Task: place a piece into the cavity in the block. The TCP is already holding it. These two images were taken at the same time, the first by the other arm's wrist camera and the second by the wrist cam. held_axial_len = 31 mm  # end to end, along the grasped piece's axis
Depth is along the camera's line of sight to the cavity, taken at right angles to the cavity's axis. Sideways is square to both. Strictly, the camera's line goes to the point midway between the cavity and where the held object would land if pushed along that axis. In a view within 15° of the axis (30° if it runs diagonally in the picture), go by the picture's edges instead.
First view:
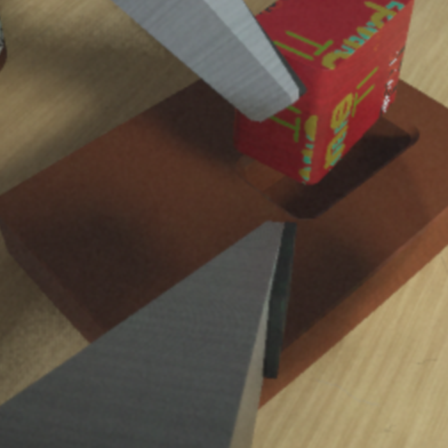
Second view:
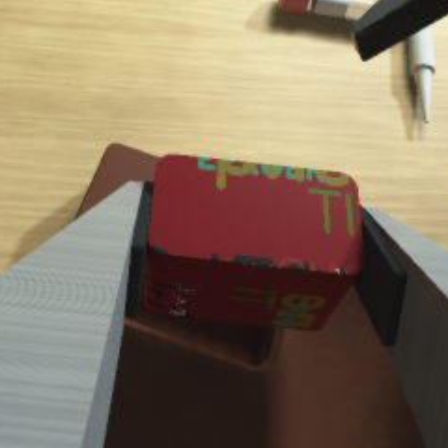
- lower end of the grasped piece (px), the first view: (317, 119)
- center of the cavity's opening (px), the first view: (330, 149)
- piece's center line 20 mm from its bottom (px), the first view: (327, 51)
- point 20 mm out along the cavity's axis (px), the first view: (334, 90)
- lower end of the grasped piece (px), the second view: (235, 274)
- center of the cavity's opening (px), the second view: (197, 292)
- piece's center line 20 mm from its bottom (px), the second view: (248, 236)
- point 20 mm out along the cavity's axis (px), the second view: (211, 261)
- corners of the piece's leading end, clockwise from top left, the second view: (151, 221), (322, 239), (327, 333), (140, 313)
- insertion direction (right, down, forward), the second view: [-0.14, 0.60, 0.79]
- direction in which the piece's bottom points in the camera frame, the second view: [-0.07, 0.63, 0.77]
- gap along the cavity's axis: 15.4 mm
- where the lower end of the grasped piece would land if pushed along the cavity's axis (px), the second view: (223, 297)
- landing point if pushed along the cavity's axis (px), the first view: (315, 164)
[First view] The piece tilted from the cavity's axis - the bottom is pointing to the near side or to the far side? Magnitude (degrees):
3.0° to the near side
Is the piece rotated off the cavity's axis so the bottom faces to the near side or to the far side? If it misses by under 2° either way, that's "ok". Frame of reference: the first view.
near side
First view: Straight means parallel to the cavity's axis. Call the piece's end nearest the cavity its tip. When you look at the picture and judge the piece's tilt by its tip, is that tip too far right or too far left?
The tip is too far left.
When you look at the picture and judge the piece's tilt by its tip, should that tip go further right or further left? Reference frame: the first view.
The tip should go further right.
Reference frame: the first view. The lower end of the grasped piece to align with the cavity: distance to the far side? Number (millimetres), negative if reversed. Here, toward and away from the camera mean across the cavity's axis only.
5.7
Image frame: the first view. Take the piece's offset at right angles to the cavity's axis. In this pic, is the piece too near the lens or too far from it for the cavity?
Too near
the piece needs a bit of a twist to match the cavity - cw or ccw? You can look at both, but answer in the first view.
cw
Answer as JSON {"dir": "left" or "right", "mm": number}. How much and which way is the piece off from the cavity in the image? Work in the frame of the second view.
{"dir": "right", "mm": 6.4}
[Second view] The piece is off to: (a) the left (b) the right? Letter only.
b
